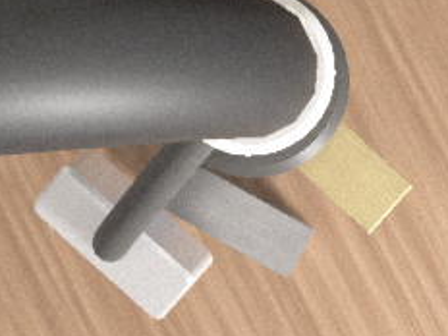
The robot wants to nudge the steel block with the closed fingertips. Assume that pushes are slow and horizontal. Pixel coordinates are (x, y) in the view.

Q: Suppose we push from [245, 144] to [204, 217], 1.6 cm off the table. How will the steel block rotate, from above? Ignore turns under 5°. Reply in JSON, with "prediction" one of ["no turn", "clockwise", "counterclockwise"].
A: {"prediction": "counterclockwise"}
